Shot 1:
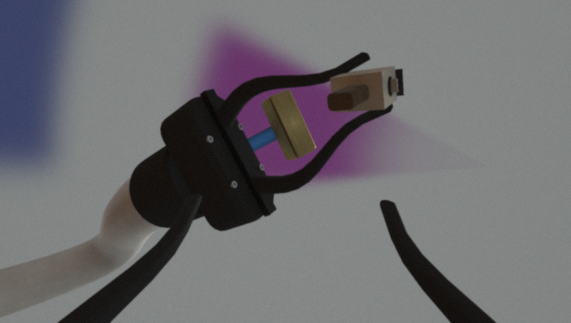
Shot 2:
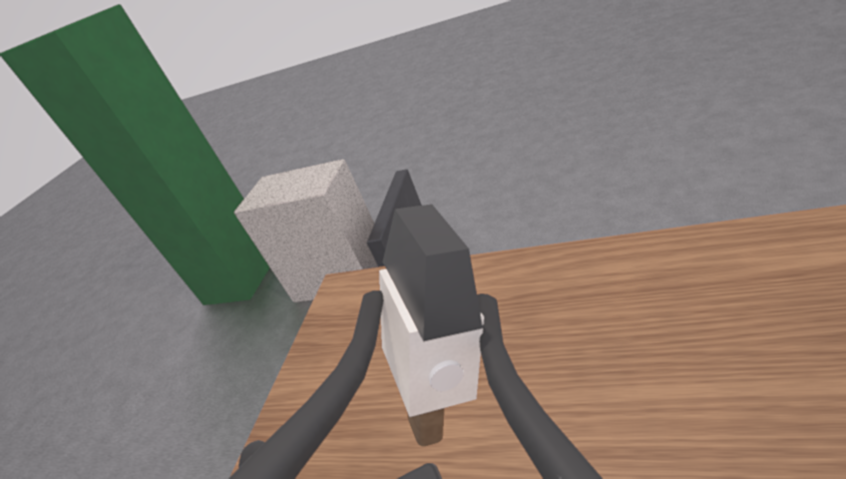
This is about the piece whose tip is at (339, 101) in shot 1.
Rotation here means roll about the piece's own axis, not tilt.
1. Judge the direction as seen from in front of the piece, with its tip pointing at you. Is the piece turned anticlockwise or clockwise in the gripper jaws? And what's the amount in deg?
21 degrees clockwise
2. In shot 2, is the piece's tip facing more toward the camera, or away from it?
away
